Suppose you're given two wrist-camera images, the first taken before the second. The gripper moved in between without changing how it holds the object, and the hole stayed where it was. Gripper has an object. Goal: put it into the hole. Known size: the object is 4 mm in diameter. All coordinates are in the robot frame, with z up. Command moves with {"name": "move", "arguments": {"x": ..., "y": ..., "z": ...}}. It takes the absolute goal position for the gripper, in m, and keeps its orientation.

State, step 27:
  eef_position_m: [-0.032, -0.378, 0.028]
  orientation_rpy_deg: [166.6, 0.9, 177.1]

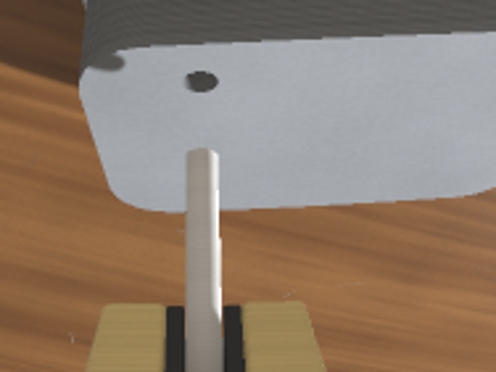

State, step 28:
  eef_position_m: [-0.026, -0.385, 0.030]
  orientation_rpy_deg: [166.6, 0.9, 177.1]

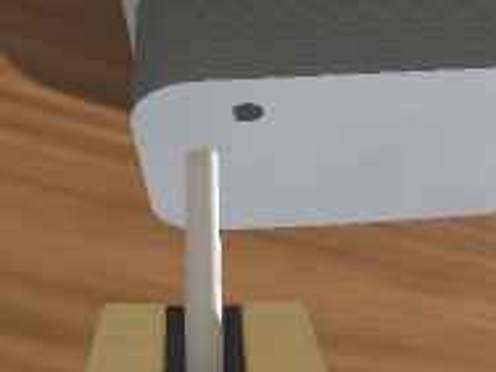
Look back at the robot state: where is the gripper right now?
[-0.026, -0.385, 0.030]
